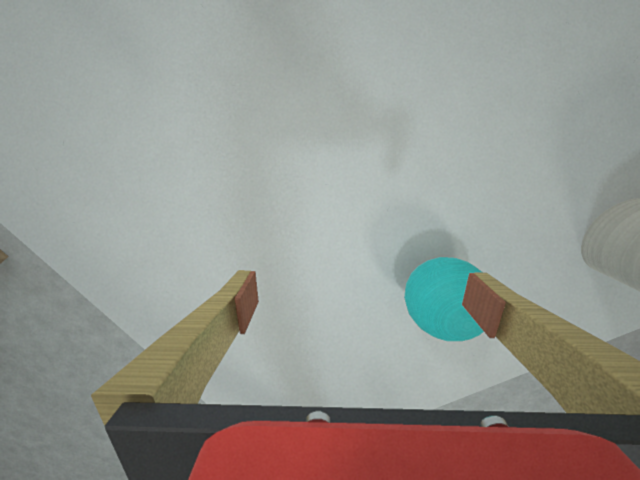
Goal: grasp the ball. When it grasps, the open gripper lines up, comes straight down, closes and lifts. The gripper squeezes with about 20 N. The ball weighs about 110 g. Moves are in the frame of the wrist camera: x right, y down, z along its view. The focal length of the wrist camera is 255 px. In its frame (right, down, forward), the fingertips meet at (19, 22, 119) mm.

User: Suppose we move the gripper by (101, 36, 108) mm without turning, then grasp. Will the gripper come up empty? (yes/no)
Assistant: no
